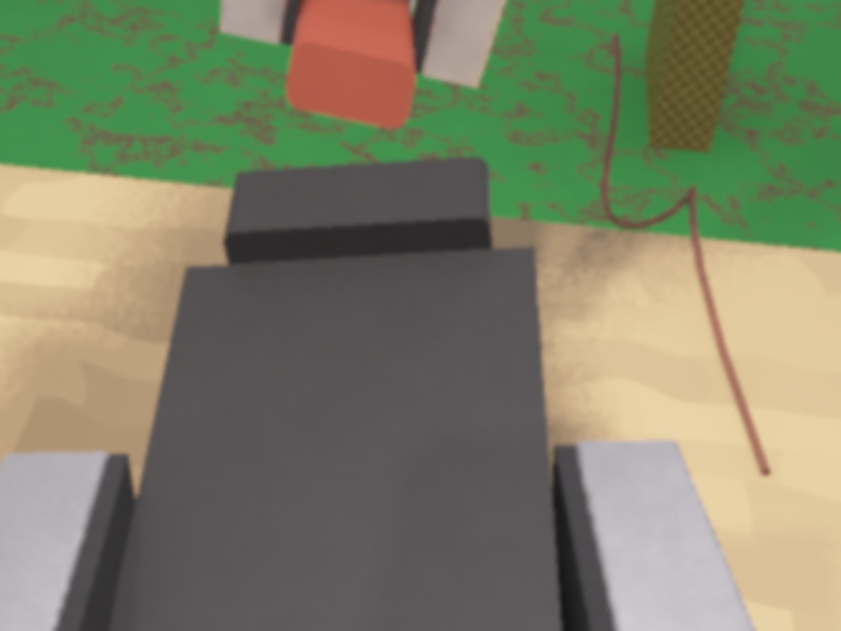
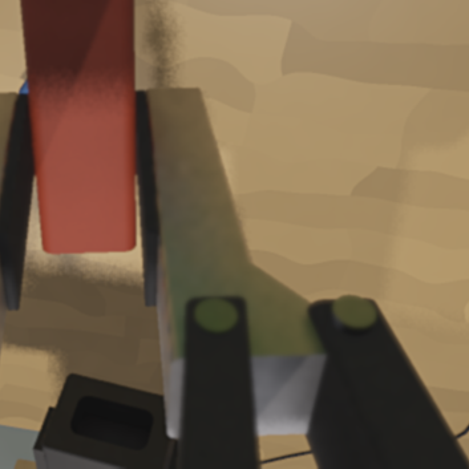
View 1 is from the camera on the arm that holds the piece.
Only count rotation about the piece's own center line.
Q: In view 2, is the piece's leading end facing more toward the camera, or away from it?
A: toward
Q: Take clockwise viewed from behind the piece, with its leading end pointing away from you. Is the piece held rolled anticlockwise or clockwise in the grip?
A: anticlockwise
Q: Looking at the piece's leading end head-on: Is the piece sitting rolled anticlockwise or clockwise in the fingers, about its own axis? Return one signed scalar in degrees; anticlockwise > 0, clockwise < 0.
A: -4
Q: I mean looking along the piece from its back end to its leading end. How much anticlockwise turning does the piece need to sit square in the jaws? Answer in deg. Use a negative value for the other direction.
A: -4
